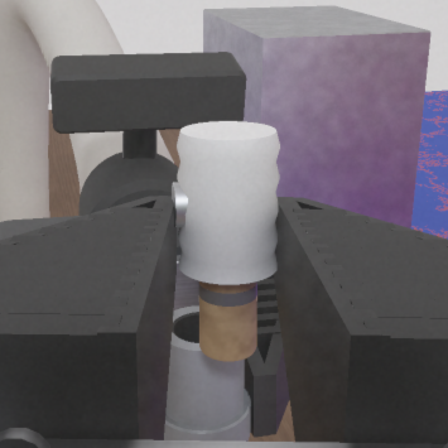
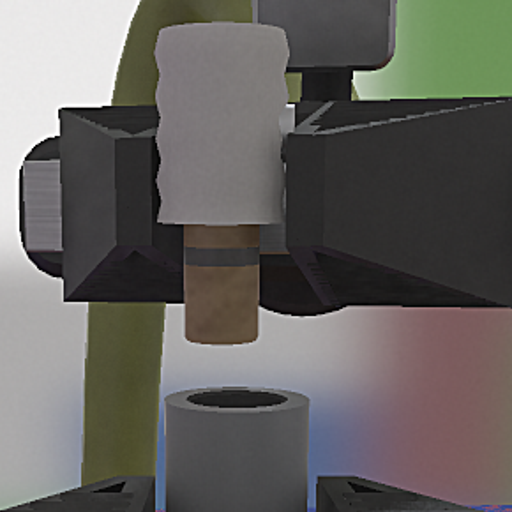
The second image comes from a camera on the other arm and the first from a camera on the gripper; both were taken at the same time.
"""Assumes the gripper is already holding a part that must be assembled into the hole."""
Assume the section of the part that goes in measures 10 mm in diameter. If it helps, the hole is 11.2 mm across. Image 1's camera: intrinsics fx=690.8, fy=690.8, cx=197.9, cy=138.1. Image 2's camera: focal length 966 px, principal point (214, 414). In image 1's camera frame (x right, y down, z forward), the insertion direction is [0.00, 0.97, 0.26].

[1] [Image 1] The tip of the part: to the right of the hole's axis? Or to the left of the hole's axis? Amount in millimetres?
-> 4.9 mm right

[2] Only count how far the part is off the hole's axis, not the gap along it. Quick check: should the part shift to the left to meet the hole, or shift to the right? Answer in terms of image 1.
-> It should shift to the left.

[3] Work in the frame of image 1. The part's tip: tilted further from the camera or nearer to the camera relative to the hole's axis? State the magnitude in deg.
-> 3° nearer

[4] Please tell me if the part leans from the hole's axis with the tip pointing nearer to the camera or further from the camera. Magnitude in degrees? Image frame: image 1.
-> 3° nearer

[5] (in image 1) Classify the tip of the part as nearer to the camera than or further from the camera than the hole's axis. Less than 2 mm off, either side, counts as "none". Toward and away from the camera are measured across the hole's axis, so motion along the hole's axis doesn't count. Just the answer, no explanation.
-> Nearer

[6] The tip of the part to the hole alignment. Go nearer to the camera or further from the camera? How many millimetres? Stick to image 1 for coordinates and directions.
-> 15.7 mm further

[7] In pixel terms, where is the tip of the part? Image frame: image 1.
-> (227, 347)

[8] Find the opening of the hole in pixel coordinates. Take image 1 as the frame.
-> (201, 327)

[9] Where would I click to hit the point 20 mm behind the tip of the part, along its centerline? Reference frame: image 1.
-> (228, 238)

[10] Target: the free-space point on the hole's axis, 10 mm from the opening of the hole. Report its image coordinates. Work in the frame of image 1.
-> (201, 281)

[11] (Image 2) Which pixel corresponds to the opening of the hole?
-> (236, 398)

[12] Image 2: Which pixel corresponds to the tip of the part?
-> (221, 338)

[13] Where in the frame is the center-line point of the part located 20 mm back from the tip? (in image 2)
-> (221, 185)

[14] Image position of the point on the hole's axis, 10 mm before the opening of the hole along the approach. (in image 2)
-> (237, 314)

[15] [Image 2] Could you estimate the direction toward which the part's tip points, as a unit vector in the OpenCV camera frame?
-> [0.00, 0.97, 0.24]

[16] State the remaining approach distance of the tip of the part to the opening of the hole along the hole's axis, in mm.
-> 5.2 mm

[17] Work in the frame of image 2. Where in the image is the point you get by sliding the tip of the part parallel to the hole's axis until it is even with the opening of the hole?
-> (221, 377)

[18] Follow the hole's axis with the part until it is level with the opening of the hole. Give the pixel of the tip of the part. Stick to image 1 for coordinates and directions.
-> (227, 373)
